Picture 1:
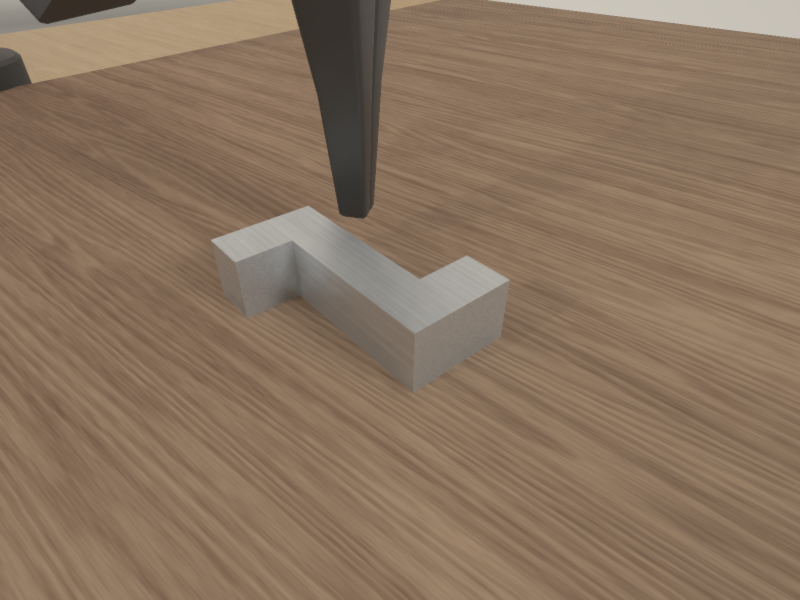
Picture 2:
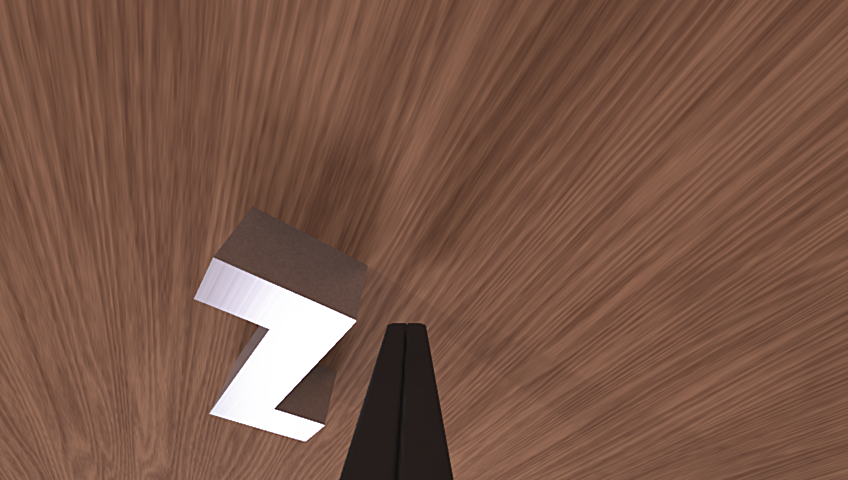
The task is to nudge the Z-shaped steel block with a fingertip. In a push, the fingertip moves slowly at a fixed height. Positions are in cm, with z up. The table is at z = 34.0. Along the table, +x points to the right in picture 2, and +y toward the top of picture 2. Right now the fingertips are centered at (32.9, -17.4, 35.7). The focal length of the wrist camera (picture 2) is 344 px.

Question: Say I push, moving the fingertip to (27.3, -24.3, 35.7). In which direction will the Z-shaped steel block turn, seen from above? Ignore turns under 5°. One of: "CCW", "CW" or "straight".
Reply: CW
